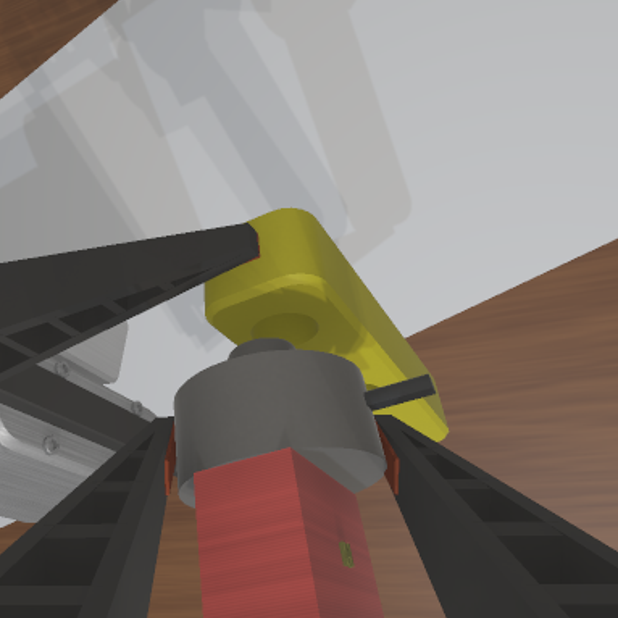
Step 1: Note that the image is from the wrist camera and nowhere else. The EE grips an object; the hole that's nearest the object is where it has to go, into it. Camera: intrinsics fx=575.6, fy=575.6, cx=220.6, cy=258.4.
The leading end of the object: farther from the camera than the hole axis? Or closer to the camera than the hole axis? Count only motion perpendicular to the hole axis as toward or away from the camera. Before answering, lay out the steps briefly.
Tip at x=261, y=354, hole at x=284, y=331
Gap along the axis ≈ 5.8 mm
Pushed straight in, it lands at x=259, y=326
Its miss has a component of 7.1 px closer to the camera
Scale that way ≈ 2.71 px/mm
Offset = 7.1 / 2.71 = 2.6 mm
So: closer
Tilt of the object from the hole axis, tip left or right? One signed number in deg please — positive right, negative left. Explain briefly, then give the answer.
Tip at x=261, y=354
30 mm back along its center line: x=290, y=536
If it were straight, that would be at x=278, y=537
The difference has a component of 12.2 px right
At about 6.82 px/mm, that's 12.2 / 6.82 = 1.8 mm
Its tail end leans asin(1.8 / 30) = 3° that way, so its tip points left
So: -3
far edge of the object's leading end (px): x=264, y=369
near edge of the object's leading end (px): x=259, y=338
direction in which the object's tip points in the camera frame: [-0.10, -0.79, 0.61]
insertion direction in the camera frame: [-0.04, -0.79, 0.61]
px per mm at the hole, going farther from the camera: 2.7
